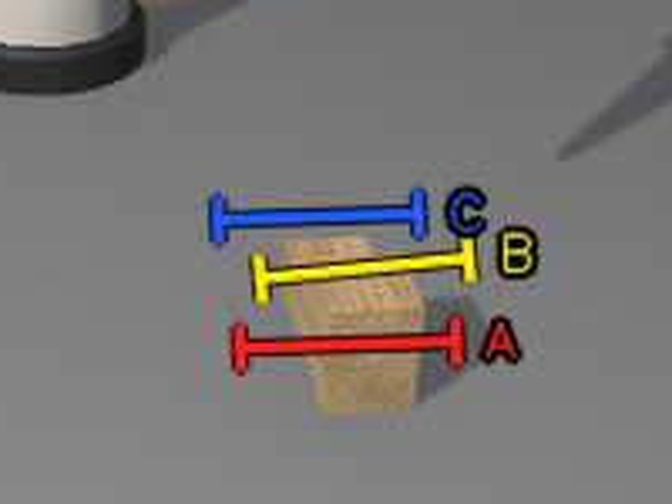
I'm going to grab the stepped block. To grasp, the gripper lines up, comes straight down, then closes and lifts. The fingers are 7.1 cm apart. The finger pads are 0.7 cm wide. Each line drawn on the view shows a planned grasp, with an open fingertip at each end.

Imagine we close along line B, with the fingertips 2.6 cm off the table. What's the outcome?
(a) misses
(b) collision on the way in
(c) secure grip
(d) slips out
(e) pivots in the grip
a
